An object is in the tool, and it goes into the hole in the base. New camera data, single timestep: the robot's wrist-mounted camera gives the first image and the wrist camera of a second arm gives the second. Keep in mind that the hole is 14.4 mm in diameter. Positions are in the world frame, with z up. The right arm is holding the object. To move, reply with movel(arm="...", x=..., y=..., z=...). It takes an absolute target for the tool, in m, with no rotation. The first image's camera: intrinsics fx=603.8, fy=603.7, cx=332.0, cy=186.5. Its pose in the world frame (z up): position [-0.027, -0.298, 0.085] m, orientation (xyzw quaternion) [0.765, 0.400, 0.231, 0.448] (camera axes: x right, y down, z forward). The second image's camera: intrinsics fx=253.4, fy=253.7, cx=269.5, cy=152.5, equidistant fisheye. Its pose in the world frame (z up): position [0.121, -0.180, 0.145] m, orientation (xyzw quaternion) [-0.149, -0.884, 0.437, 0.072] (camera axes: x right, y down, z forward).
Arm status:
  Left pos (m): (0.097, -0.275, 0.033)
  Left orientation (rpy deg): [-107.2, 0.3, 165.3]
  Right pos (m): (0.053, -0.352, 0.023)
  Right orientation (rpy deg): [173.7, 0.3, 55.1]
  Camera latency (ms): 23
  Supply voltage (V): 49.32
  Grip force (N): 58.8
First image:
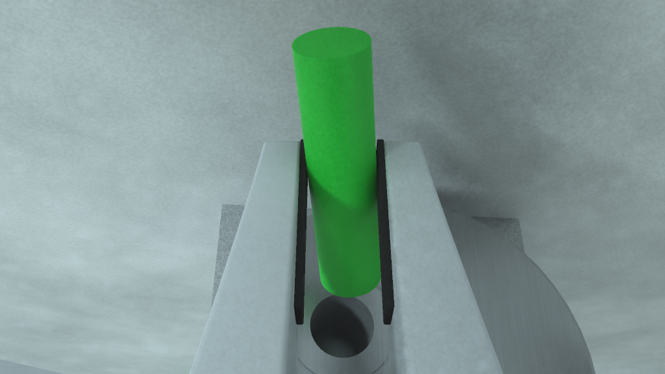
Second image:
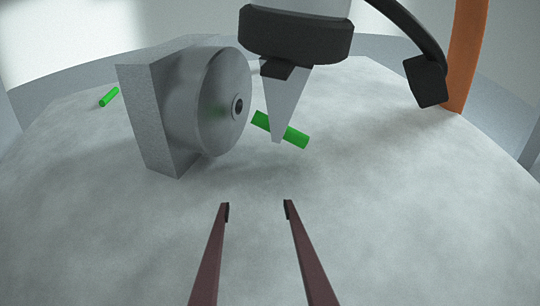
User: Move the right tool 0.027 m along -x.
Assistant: movel(arm="right", x=0.026, y=-0.352, z=0.023)
